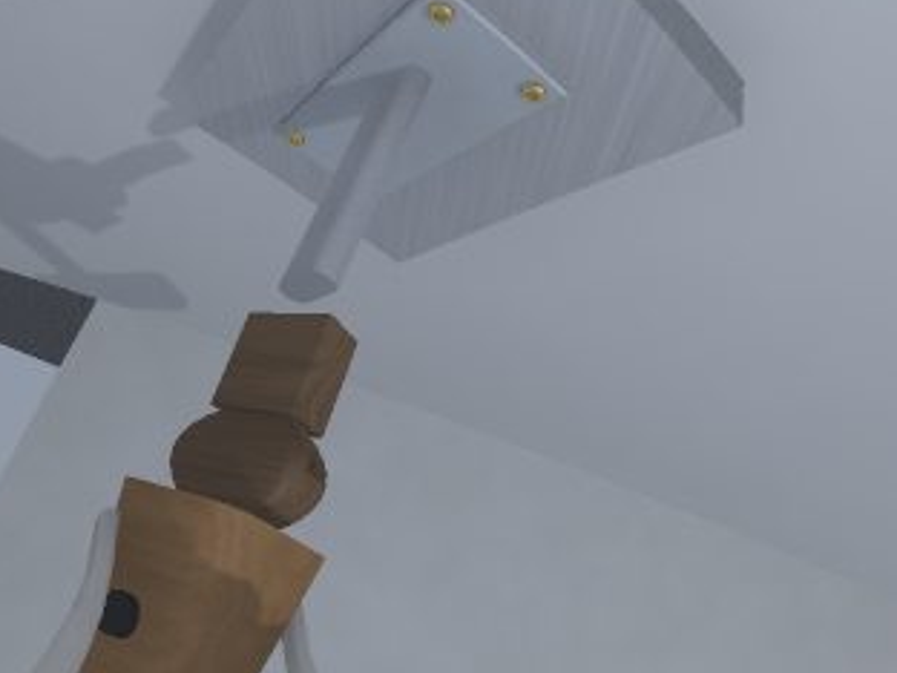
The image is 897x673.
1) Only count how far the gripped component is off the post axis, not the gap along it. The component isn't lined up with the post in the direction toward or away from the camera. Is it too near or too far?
Too far

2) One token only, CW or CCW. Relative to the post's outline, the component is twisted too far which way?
CW

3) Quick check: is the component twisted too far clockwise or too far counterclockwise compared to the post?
clockwise

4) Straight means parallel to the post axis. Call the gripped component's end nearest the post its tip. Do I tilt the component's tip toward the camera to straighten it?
Yes.

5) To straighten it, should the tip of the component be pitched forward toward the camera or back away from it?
The tip should be pitched forward toward the camera.

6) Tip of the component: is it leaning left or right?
Left.

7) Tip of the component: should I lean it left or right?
Right.

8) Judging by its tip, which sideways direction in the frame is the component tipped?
Left

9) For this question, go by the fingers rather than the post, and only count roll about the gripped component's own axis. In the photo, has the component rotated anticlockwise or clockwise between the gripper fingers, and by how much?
It has rotated 27.0° clockwise between the fingers.
